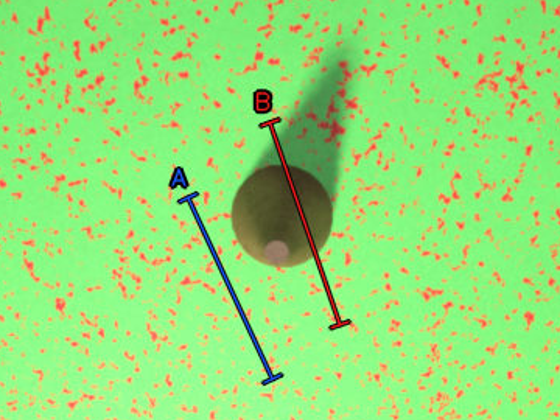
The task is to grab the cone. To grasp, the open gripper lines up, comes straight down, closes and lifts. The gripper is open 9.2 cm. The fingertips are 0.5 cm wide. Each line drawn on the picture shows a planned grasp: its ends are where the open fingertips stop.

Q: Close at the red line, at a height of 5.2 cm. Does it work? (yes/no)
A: no
